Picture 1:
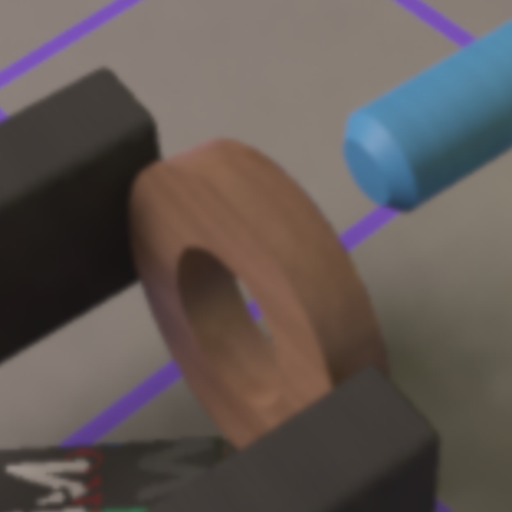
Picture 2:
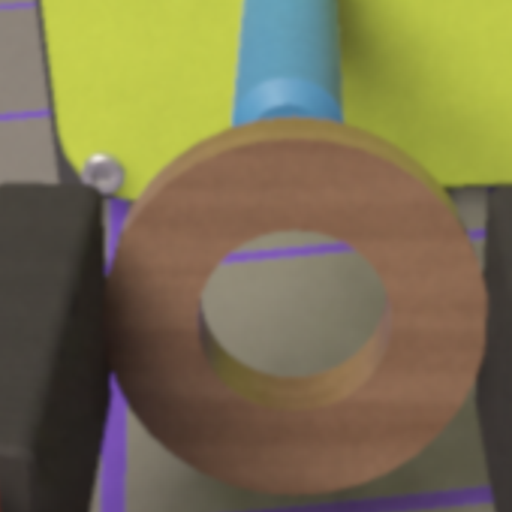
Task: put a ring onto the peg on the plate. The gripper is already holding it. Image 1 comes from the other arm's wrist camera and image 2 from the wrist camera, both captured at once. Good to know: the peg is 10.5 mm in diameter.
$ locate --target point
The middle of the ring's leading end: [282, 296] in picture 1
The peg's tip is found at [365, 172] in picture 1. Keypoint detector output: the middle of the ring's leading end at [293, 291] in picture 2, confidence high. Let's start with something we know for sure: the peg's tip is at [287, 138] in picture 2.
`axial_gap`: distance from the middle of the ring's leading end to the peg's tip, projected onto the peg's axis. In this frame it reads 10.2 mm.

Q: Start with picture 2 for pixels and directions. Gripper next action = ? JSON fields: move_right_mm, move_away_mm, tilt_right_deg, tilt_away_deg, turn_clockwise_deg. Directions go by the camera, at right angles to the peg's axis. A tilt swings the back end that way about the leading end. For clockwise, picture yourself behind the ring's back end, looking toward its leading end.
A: {"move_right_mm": -0.7, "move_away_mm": -10.0, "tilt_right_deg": -1, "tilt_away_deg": 8, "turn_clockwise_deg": 0}
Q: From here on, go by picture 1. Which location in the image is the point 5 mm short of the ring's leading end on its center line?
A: [239, 320]
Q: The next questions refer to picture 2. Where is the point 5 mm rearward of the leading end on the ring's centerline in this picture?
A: [294, 315]
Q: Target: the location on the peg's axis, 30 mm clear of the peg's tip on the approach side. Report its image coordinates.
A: [284, 313]
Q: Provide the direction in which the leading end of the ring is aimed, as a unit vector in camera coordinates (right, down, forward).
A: [0.00, -0.25, 0.97]
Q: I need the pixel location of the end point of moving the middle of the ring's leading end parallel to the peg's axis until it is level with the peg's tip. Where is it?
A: [293, 235]
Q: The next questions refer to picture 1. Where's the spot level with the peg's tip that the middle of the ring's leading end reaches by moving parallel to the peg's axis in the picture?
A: [369, 242]
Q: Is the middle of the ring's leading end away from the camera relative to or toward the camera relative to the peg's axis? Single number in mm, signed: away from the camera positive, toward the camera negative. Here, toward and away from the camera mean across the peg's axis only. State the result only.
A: 8.2
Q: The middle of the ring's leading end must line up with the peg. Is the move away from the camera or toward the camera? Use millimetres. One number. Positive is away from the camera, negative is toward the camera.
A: -8.2
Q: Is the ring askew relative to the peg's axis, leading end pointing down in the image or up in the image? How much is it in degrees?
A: down, 3.1°
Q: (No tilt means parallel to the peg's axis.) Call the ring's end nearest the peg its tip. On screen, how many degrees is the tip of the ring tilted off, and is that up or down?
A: 3.1°, down
